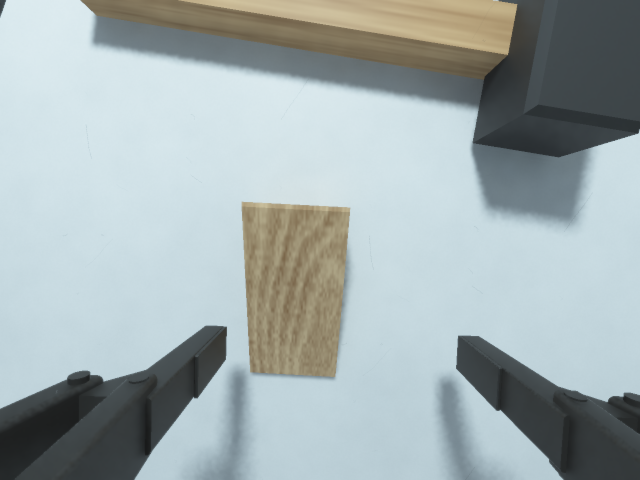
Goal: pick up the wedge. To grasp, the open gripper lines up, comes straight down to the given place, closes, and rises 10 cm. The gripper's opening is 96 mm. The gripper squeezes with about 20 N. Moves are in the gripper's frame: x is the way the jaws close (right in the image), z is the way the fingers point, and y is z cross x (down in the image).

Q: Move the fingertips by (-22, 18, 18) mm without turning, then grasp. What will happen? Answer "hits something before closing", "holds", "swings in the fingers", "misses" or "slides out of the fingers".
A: misses
